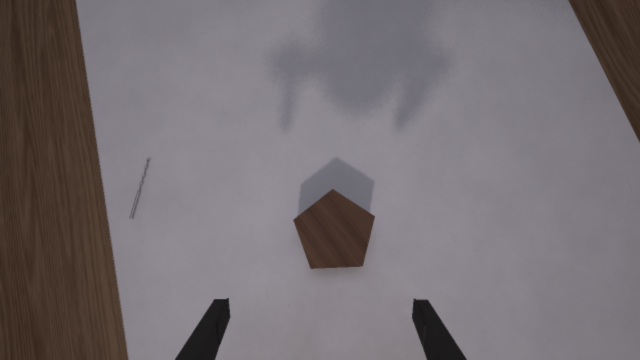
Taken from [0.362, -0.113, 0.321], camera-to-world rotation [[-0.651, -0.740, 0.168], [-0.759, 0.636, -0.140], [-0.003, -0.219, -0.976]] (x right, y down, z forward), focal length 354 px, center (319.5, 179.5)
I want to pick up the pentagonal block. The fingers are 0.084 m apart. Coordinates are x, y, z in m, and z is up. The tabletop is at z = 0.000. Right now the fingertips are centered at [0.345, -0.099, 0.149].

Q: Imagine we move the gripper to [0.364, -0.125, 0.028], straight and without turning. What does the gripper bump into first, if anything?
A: Nothing

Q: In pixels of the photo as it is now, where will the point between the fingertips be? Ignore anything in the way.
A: [330, 247]

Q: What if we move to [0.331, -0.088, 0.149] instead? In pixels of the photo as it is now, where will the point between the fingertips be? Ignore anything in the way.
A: [324, 350]

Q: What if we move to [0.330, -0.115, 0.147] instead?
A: [368, 309]

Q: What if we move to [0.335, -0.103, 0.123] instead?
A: [338, 311]

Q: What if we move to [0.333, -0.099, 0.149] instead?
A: [338, 329]

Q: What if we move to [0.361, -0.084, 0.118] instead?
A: [282, 296]

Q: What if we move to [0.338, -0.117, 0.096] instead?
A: [351, 285]
